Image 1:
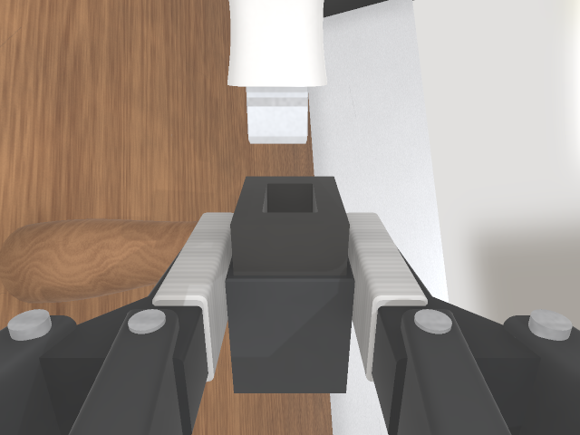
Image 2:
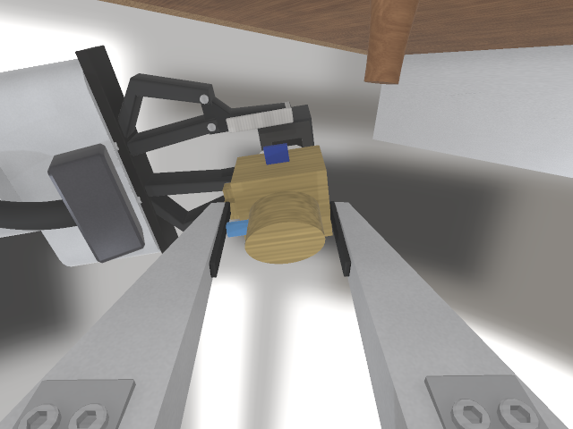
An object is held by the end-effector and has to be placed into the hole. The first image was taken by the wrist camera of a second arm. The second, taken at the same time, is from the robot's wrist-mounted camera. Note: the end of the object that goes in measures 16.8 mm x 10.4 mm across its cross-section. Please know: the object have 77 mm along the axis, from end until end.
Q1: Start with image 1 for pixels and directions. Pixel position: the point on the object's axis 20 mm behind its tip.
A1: (277, 19)
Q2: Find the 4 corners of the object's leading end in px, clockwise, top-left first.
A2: (256, 126), (303, 126), (305, 143), (250, 143)
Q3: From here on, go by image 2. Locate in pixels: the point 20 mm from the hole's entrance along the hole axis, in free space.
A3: (288, 163)
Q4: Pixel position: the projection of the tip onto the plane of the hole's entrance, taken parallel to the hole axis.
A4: (282, 146)
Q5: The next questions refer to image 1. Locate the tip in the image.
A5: (279, 134)
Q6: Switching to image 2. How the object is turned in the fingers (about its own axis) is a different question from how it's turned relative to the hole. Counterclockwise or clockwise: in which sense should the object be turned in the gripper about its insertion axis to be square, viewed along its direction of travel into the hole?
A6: Clockwise
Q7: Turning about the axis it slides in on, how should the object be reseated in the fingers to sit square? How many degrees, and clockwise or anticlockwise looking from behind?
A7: 9 degrees clockwise
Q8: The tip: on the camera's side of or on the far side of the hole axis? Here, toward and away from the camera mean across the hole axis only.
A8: camera's side
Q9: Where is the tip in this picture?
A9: (282, 156)
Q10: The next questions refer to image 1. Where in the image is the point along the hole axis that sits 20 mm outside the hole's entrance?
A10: (289, 101)
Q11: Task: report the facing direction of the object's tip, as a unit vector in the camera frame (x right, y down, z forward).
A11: [0.00, 0.91, 0.41]
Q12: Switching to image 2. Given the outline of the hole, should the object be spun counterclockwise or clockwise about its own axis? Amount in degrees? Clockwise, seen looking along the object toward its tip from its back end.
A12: 0 deg
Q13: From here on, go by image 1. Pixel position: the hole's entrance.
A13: (289, 196)
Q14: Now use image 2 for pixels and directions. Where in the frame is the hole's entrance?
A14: (287, 149)
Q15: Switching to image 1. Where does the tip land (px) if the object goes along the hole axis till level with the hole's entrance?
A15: (279, 201)
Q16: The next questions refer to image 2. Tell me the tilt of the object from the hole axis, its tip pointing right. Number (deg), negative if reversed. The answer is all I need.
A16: 0
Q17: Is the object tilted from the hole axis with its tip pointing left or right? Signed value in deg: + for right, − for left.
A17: 0
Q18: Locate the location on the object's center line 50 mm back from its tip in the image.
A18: (283, 203)
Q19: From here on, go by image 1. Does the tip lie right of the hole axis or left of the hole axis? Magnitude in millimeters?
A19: left, 2 mm
